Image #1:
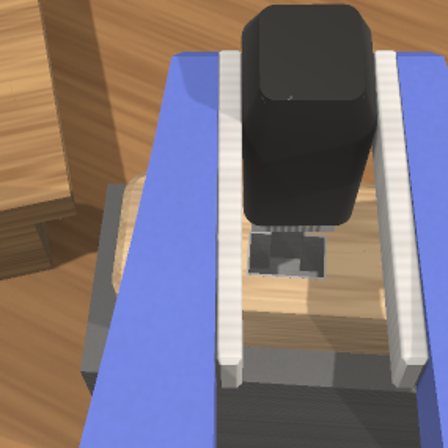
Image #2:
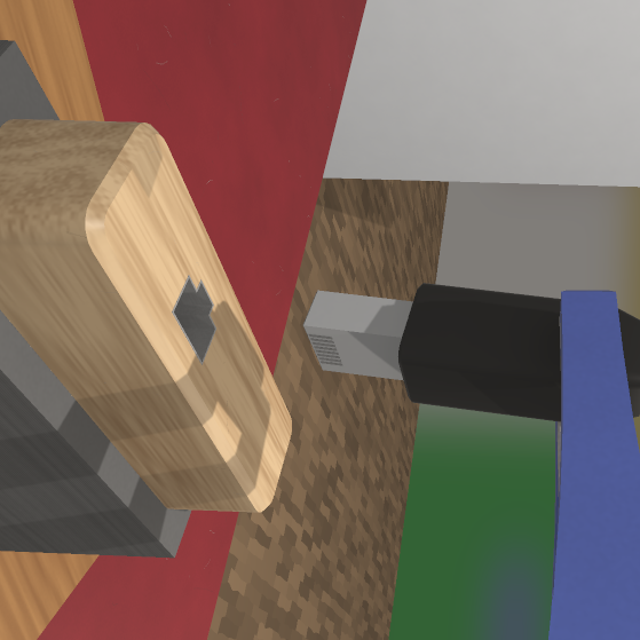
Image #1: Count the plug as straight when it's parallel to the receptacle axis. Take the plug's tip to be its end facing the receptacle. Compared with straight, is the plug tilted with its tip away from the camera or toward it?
It's tilted with its tip away from the camera.

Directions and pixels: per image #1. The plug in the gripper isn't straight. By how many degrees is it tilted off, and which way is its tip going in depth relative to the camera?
6°, tip away from the camera

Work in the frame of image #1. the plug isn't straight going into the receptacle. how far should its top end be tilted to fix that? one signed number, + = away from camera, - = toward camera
+6°

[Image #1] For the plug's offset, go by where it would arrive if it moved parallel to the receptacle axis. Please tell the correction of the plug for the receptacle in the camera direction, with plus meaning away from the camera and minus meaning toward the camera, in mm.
+1.1 mm

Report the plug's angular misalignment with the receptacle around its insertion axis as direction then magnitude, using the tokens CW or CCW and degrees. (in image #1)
CCW 4
